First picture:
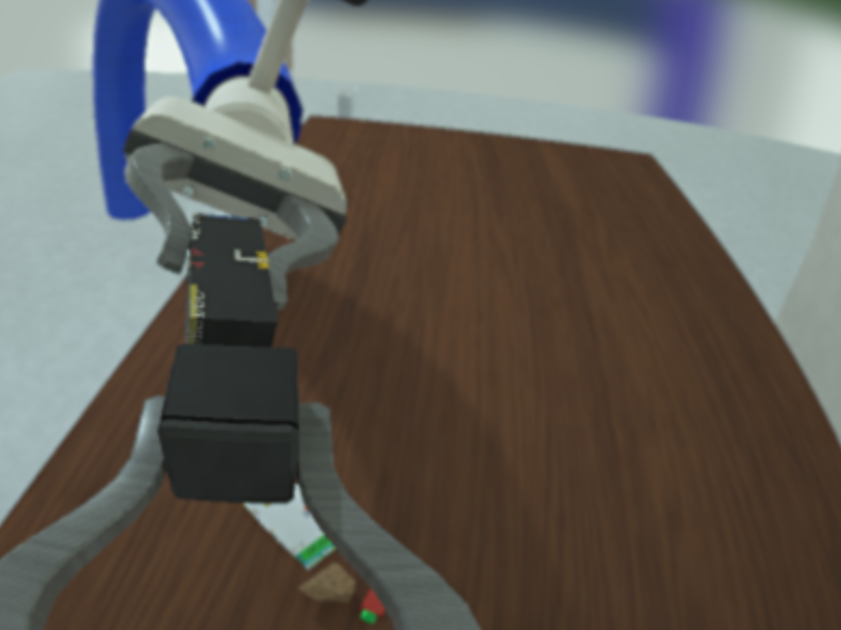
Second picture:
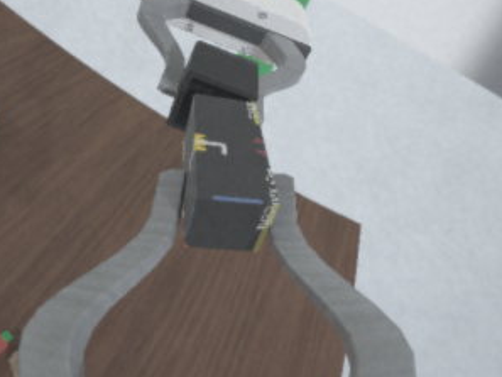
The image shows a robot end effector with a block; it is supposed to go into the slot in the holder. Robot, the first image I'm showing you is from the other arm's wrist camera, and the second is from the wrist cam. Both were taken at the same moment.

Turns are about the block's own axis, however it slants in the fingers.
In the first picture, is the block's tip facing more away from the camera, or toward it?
Toward
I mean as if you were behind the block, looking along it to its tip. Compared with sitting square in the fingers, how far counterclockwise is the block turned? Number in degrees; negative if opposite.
-14
